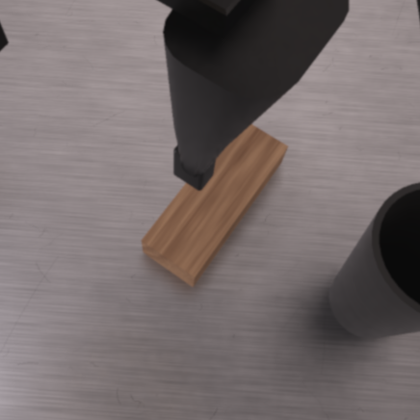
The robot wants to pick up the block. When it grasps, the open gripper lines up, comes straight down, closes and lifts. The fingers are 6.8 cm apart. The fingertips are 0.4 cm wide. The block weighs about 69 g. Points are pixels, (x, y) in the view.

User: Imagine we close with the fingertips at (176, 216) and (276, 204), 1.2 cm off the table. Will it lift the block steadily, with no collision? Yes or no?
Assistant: No
